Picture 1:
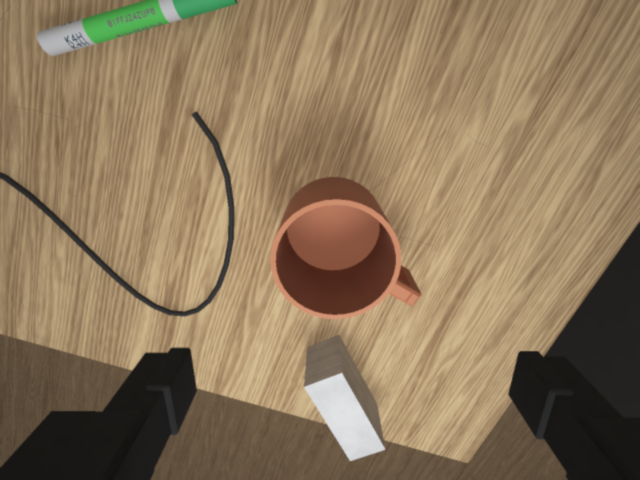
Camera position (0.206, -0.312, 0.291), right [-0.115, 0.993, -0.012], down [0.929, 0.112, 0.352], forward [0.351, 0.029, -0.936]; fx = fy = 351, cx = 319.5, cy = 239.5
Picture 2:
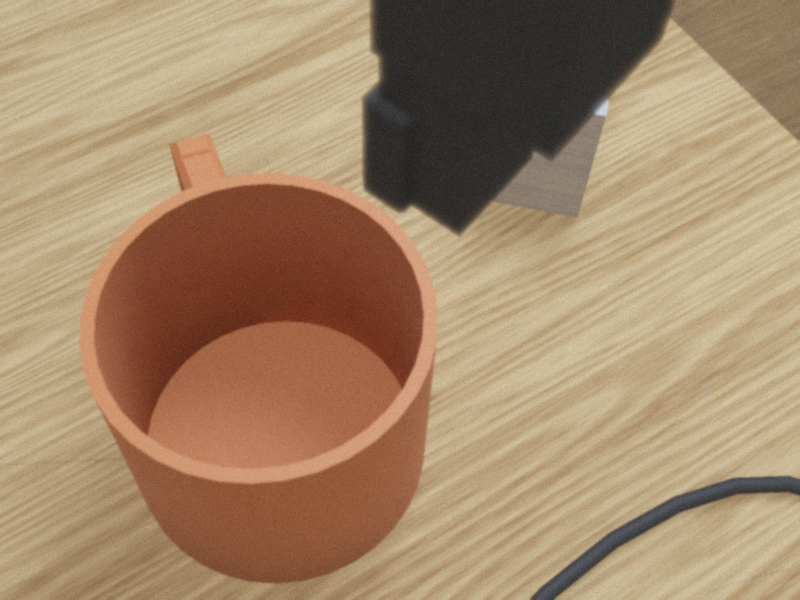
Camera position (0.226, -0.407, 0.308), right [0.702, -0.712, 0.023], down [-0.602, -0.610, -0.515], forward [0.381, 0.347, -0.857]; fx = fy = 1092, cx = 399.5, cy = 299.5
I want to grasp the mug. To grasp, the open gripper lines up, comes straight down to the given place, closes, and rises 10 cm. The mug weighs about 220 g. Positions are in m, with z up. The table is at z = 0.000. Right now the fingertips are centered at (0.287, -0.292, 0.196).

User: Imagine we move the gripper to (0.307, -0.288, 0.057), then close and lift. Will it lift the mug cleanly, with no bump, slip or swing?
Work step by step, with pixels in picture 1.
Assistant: Open fingertips: (266, 259) and (414, 260)
Their height above the table: 0.057 m
Way in: clear.
The fingers overlap it by 0.020 m from their tips.
Width at the pads: 0.085 m
Once gripped, the pads press on it head-on.
Weight: about 220 g
Center of mass: (340, 242), 0.005 m horizontally from the middle of where it's gripped
The pads can hold that.
Answer: Yes.

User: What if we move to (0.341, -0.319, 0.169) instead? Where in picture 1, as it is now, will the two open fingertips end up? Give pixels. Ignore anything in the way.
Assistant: (157, 418) and (390, 420)

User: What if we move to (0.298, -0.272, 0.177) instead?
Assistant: (262, 364) and (529, 367)

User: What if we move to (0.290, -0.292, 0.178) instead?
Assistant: (210, 345) and (486, 347)

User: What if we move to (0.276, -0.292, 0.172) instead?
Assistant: (215, 304) and (490, 307)

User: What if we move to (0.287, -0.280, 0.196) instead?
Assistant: (230, 373) and (547, 376)

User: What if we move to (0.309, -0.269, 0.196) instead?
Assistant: (260, 425) and (557, 429)

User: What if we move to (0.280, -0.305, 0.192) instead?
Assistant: (160, 343) and (477, 346)
